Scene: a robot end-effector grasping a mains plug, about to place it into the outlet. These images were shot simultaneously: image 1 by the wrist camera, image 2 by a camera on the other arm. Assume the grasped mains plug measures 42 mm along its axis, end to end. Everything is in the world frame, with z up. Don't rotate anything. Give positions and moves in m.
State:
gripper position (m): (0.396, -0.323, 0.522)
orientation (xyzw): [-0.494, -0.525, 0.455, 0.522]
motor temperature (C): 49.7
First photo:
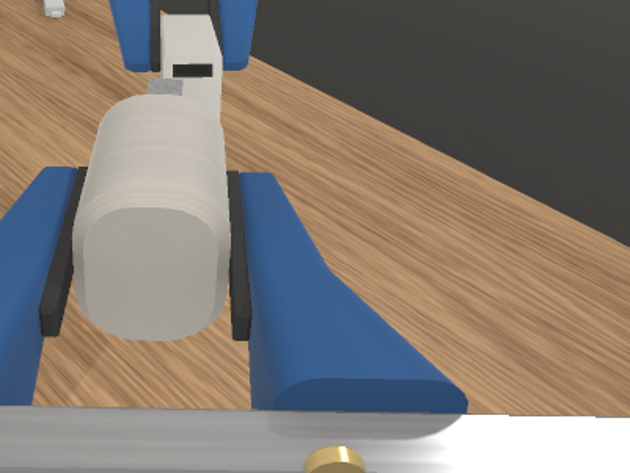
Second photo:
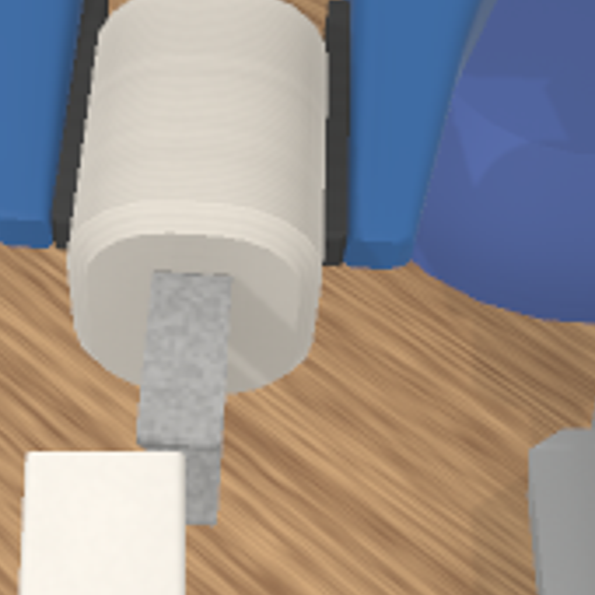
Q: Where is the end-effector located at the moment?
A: (0.396, -0.323, 0.522)
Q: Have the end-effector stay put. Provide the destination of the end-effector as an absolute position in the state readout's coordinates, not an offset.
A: (0.396, -0.323, 0.522)
